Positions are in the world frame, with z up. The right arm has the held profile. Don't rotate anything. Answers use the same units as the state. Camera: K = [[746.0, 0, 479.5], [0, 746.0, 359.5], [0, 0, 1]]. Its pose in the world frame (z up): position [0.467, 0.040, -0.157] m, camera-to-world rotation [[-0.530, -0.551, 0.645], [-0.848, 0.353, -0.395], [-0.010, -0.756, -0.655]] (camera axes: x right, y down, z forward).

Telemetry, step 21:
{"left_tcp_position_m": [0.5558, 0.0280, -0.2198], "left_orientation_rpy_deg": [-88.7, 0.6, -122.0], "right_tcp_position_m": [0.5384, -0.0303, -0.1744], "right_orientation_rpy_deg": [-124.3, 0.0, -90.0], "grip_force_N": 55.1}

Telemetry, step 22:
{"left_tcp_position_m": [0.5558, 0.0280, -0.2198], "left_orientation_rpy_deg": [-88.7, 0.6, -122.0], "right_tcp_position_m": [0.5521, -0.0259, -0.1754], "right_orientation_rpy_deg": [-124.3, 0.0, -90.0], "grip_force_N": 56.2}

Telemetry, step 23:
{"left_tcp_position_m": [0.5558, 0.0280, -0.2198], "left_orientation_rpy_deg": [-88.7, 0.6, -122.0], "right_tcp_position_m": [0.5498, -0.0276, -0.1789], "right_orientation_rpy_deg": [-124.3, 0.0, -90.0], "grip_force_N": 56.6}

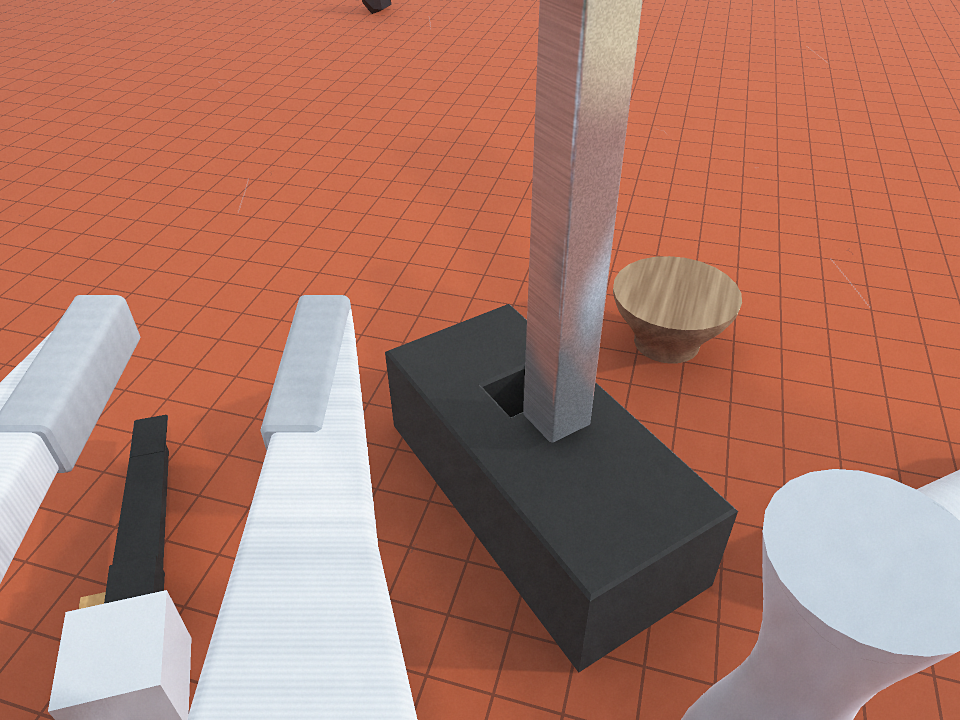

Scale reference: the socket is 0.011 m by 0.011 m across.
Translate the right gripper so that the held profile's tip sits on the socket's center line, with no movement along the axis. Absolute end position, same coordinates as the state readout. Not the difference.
[0.5629, -0.0272, -0.1789]
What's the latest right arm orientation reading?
[-124.3, 0.0, -90.0]
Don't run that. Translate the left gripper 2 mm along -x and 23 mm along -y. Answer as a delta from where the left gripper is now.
[-0.0020, -0.0230, 0.0000]
